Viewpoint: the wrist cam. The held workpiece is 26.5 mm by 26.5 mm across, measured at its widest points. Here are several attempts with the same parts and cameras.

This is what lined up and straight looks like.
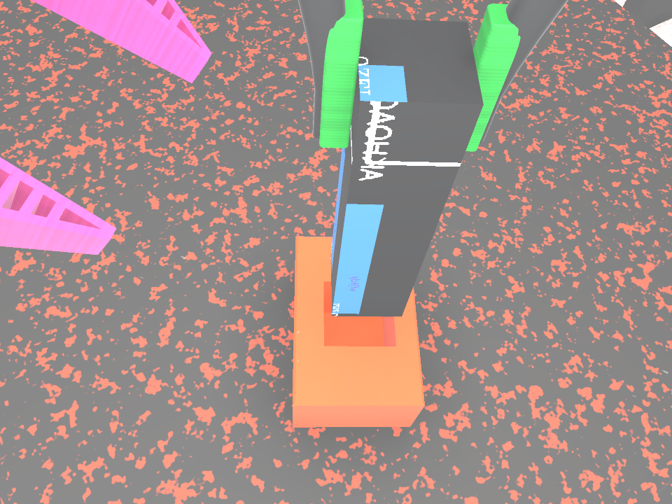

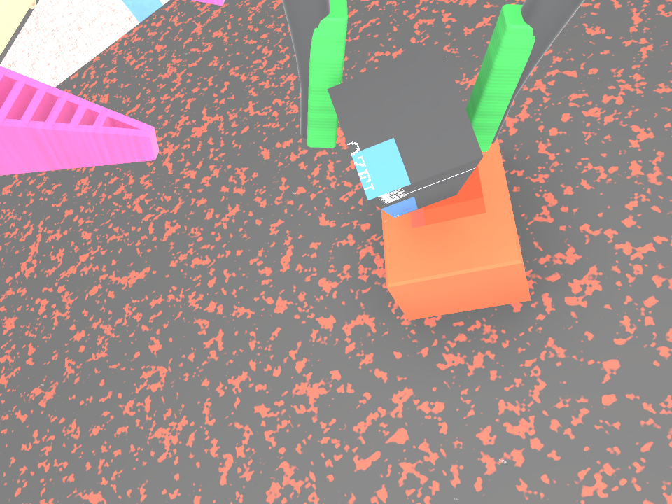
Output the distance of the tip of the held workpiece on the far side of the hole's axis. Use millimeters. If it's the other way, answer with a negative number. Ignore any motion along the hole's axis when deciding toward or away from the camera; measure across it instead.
+5
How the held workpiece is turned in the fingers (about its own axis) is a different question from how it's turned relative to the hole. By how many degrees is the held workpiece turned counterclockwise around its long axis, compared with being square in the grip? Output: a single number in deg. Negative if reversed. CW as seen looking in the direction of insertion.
+21.1
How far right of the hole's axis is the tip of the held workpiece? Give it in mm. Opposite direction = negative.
-9
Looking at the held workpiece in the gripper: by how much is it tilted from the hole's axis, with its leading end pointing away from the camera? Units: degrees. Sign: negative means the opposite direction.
+32.6
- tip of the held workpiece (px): [414, 175]
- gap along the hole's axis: 11 mm

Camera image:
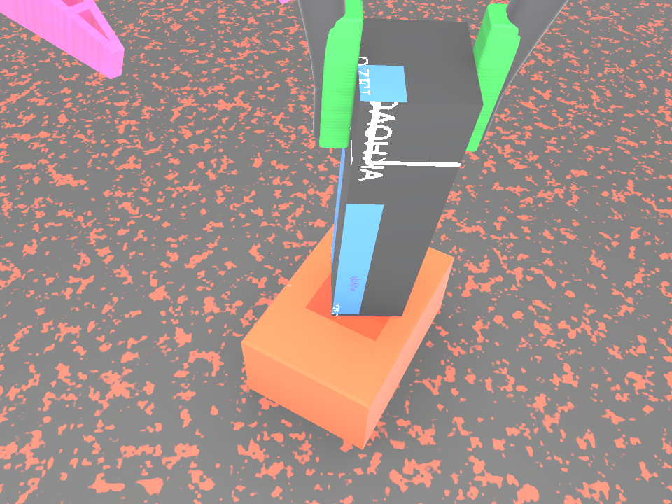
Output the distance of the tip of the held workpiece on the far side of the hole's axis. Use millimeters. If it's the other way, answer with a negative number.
+4
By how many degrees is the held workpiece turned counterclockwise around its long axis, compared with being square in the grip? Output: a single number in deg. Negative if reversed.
0.0
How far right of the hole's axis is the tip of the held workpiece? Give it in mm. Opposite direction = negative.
+2
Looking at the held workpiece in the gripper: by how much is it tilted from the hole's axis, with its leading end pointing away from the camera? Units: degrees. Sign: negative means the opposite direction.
+10.6
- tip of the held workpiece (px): [365, 285]
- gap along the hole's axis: 3 mm

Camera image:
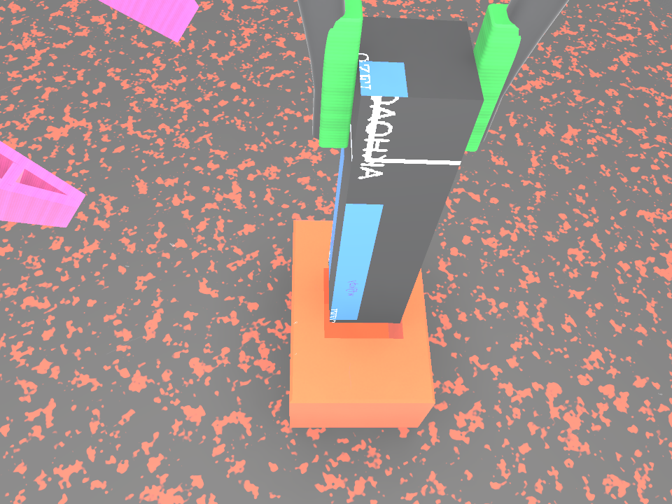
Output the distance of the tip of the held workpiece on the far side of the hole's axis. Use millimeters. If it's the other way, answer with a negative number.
+2
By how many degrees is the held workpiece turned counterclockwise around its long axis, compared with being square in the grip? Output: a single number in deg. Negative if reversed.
0.0
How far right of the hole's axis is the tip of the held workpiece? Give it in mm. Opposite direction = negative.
-1
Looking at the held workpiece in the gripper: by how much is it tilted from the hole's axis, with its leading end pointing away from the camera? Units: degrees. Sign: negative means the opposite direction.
-1.6
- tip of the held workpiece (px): [363, 291]
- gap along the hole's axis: 5 mm

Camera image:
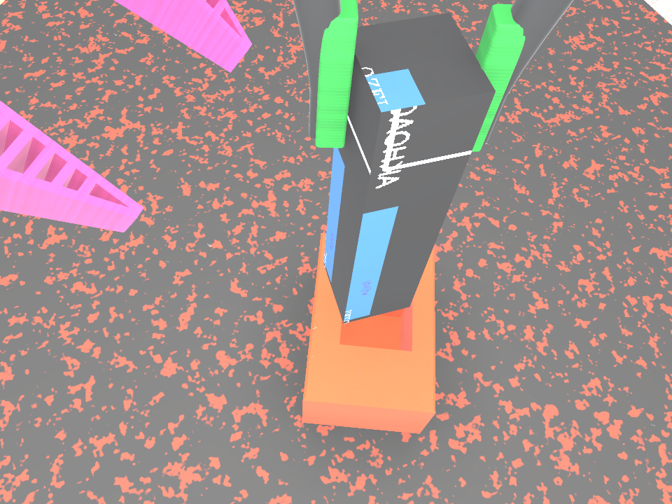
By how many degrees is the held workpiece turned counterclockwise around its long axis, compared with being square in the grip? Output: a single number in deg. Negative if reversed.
+15.7
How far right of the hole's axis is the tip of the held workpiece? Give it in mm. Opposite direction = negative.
-8
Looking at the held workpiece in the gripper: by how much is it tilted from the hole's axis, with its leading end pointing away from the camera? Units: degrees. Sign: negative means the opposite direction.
0.0
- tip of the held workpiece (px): [365, 285]
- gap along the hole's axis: 25 mm

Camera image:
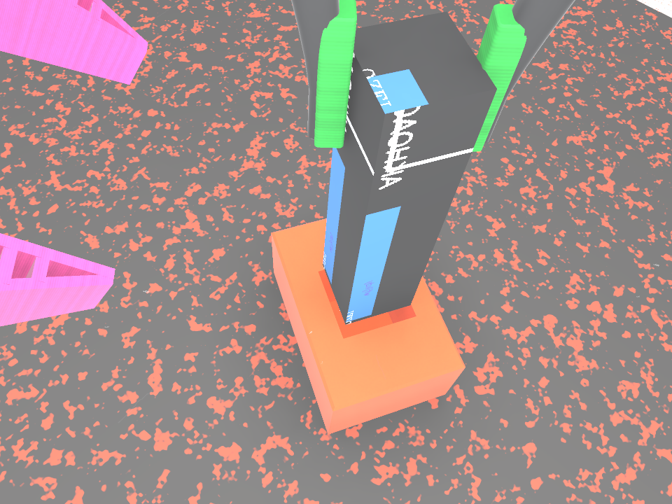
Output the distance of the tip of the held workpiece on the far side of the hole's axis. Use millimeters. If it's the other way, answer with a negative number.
+1
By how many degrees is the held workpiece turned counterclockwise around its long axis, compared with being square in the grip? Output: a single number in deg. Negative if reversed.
+18.3
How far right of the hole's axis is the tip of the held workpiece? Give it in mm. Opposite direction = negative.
-1
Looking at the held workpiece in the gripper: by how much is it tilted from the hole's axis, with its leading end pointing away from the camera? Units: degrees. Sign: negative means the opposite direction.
0.0
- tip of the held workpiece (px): [366, 285]
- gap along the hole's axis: 4 mm

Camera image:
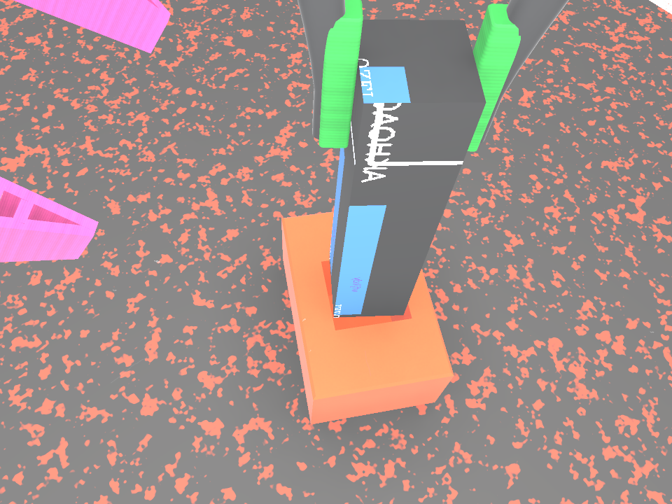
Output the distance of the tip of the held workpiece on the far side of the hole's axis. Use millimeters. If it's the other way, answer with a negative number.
0
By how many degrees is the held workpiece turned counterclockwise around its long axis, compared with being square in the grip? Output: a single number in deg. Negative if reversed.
+2.8
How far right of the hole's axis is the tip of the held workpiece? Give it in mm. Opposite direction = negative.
0
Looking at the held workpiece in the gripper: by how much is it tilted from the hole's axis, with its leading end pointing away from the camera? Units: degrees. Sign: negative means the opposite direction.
0.0
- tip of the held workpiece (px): [365, 285]
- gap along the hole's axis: 3 mm

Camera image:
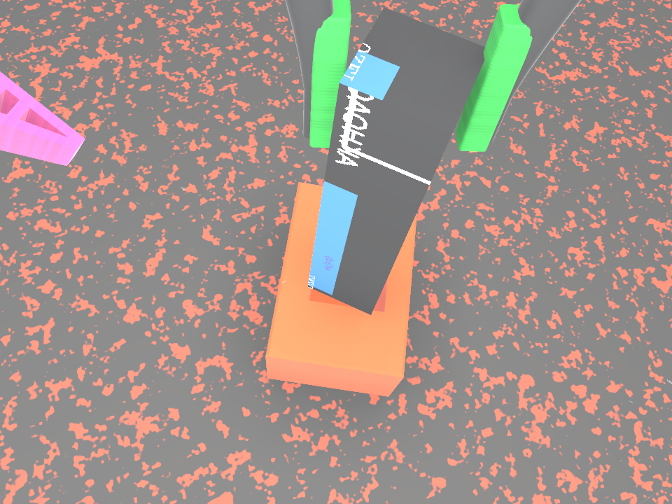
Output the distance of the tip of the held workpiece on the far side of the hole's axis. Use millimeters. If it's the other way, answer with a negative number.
-3
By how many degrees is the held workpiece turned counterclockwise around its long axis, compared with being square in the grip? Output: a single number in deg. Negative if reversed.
-24.5
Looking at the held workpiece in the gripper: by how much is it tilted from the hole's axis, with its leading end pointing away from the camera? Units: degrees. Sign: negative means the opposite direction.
-1.2
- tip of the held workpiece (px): [352, 272]
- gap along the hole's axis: 6 mm
